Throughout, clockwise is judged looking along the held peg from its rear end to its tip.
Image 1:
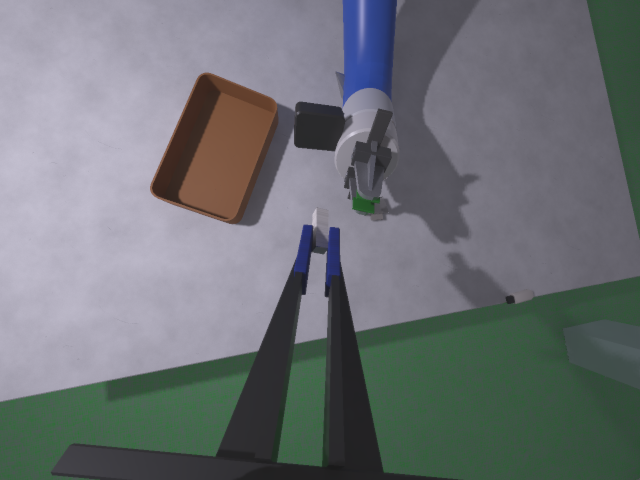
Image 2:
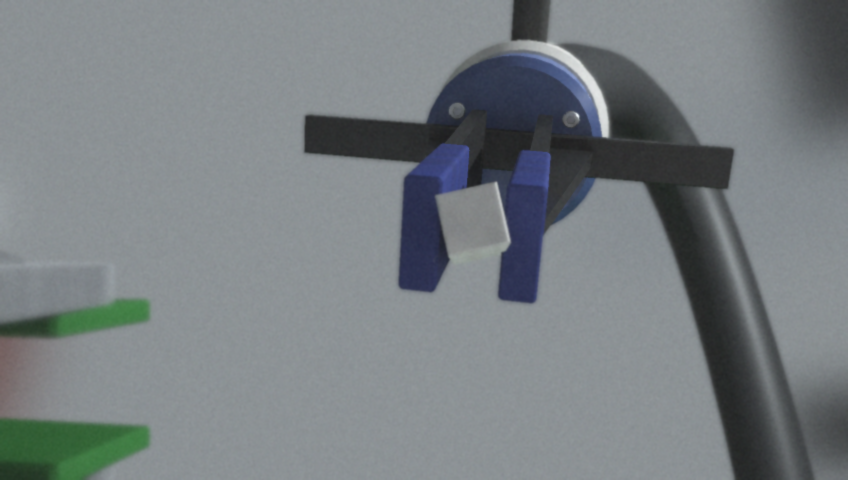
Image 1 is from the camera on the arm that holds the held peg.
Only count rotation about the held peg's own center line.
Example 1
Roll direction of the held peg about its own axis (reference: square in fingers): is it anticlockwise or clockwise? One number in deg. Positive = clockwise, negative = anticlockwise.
+19
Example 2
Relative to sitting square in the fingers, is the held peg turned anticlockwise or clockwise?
Clockwise
